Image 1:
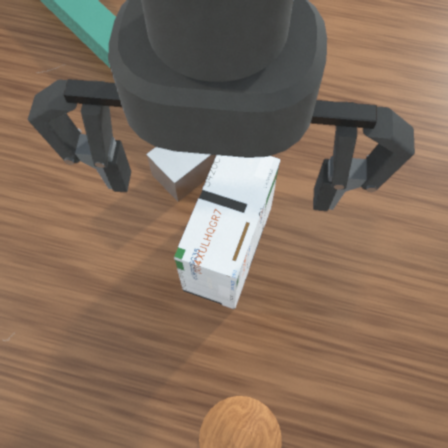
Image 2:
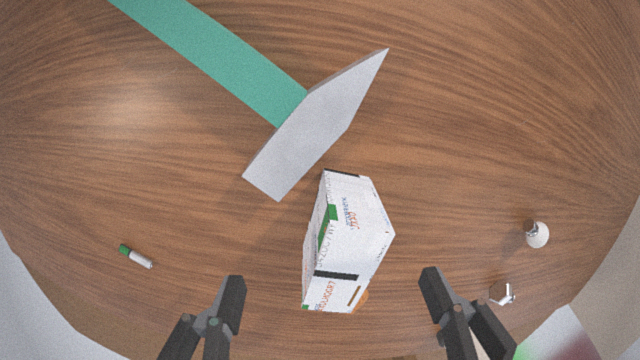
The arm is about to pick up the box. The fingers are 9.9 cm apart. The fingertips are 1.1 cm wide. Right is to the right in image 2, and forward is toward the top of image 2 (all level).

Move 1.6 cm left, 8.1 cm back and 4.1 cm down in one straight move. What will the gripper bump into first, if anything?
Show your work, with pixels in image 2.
Path of the gripper's tip: (334, 283) to (310, 303)
Height above the table: 7.3 cm to 3.2 cm
Nothing is in the way.
Answer: Nothing
